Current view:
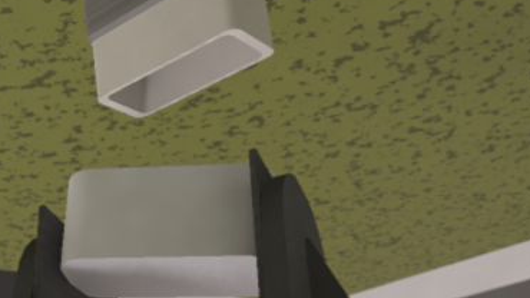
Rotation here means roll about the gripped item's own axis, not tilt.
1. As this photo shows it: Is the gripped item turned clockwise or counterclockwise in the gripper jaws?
Clockwise

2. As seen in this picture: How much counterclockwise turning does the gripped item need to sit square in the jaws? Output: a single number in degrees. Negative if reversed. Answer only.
15
